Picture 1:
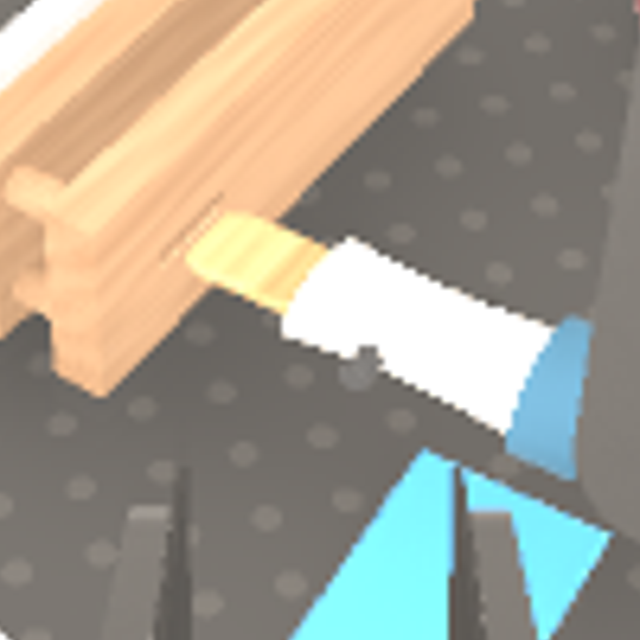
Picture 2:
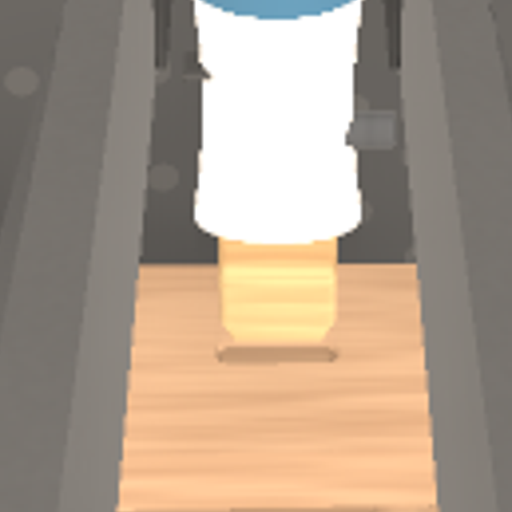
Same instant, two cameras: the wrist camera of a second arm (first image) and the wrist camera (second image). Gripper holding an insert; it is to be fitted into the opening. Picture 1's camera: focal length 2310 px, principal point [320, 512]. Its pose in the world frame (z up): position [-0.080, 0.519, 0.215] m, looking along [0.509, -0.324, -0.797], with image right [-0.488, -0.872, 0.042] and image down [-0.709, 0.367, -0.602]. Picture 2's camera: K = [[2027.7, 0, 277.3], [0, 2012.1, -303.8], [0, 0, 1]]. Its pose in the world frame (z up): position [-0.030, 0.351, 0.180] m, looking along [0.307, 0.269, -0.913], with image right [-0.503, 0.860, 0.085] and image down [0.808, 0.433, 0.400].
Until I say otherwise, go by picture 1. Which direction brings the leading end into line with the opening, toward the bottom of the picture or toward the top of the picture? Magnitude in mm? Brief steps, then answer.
Leading end at [207, 237], opening at [191, 229]
Gap along the axis ≈ 2.2 mm
Pushed straight in, it lands at [191, 229]
Its miss has a component of 0.8 px toward the top of the picture
Scale that way ≈ 8.72 px/mm
Offset = 0.8 / 8.72 = 0.1 mm
So: down, 0.1 mm
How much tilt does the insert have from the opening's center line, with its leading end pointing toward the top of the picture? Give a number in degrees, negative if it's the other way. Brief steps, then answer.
Leading end at [207, 237]
30 mm back along its center line: [437, 338]
If it were straight, that would be at [428, 354]
The difference has a component of 17.8 px toward the top of the picture
At about 9.06 px/mm, that's 17.8 / 9.06 = 2.0 mm
Its tail end leans asin(2.0 / 30) = 4° that way, so its leading end points toward the bottom of the picture
So: -4
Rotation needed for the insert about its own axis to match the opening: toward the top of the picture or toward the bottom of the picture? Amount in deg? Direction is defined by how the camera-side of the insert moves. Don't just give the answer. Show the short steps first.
Across its leading end, its midline runs from [186, 259] to [228, 215]
Matched to the opening, that would run from [186, 261] to [228, 213]
So it's rolled about 5° toward the top of the picture
So: down, 5°
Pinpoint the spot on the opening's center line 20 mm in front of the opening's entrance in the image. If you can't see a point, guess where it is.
[336, 306]
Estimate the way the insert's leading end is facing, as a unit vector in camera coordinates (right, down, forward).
[-0.86, -0.41, 0.30]
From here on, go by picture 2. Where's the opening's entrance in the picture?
[277, 351]
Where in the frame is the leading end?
[277, 334]
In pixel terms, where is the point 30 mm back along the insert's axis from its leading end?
[277, 88]
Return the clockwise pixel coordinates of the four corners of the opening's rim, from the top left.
[218, 343], [333, 342], [335, 359], [220, 360]
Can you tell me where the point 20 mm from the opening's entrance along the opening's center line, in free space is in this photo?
[289, 188]
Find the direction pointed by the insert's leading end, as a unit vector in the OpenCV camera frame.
[0.00, 0.91, 0.42]
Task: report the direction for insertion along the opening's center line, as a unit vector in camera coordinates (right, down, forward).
[-0.06, 0.92, 0.40]
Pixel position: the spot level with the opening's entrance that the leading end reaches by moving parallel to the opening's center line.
[276, 351]
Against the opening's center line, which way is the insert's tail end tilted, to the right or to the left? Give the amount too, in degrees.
left, 3°
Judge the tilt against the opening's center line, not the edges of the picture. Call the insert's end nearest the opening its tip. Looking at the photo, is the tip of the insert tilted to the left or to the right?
To the right.
